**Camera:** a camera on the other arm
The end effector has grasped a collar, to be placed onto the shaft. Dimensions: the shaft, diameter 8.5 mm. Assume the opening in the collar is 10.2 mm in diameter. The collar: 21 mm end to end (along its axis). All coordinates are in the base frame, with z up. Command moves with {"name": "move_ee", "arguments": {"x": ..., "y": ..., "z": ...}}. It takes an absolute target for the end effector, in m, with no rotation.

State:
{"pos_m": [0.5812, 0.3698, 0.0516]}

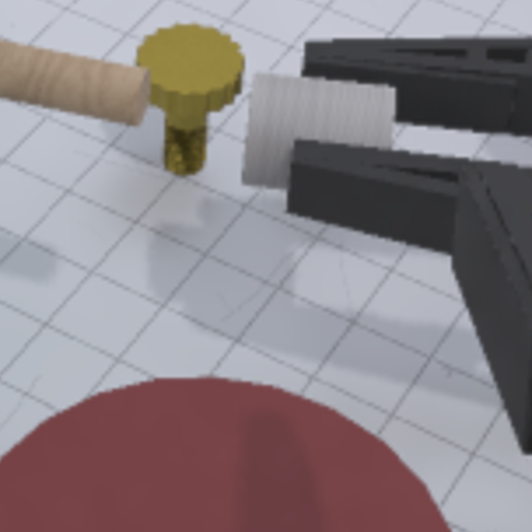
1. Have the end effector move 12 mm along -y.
{"name": "move_ee", "arguments": {"x": 0.5812, "y": 0.3578, "z": 0.0516}}
